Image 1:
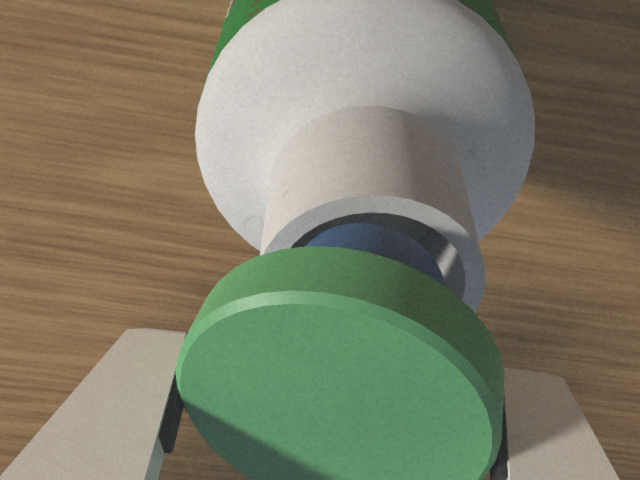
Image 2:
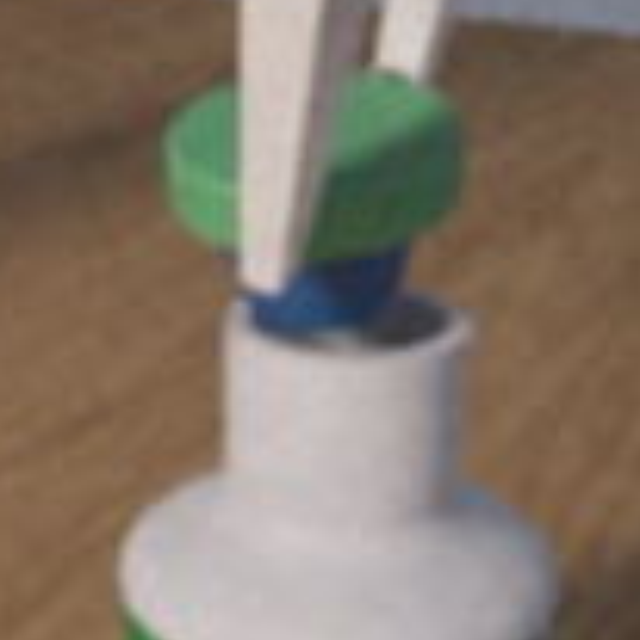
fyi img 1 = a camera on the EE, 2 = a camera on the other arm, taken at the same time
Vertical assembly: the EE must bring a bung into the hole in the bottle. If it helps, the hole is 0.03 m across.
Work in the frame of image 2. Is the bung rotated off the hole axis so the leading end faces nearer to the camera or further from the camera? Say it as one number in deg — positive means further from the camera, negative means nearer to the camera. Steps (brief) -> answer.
If it were straight, the bung would be seen about 71° from end-on
It's seen about 59° from end-on
Its back end leans 71 - 59 = 12° nearer to the camera, so its leading end points further from the camera
=> 12

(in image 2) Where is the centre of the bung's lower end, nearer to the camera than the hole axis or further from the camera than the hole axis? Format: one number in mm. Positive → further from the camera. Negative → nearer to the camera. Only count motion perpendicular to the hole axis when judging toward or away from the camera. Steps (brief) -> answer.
Image 2: leading end at (321, 292), hole at (349, 318)
Image 1: leading end at (370, 283), hole at (370, 288)
Let g be the gap along the axis, d the offset away from image 2's camera, and s the offset to the right in image 2
s ≈ -4.2 mm
In image 2 it looks 3.6 mm out along the axis: 0.94 g + 0.33 d = 3.6
In image 1 it looks -0.1 mm across the axis (right is positive): 0.99 d + 0.16 s = -0.1
Solving: g = 3.6 mm, d = 0.6 mm
=> 0.6

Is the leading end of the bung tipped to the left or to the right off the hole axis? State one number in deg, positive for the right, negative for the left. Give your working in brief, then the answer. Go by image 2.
Leading end at (321, 292)
10 mm back along its center line: (319, 233)
If it were straight, that would be at (324, 227)
The difference has a component of 4.3 px to the left
At about 6.96 px/mm, that's 4.3 / 6.96 = 0.6 mm
Its back end leans asin(0.6 / 10) = 3° that way, so its leading end points to the right
=> 3

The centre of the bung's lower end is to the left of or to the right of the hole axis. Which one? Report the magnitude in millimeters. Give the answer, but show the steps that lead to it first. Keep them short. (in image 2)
Leading end at (321, 292), hole at (349, 318)
Gap along the axis ≈ 3.6 mm
Pushed straight in, it lands at (320, 315)
Its miss has a component of 28.4 px to the left
Scale that way ≈ 6.79 px/mm
Offset = 28.4 / 6.79 = 4.2 mm
=> Left, 4.2 mm

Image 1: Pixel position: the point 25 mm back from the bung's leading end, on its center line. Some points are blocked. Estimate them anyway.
(333, 412)

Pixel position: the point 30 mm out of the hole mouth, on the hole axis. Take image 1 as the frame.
(378, 448)

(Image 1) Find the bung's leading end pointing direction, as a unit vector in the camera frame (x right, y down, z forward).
[0.23, -0.61, 0.76]

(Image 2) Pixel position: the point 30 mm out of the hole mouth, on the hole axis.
(357, 116)

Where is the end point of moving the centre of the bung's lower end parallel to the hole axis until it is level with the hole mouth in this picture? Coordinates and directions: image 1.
(369, 268)
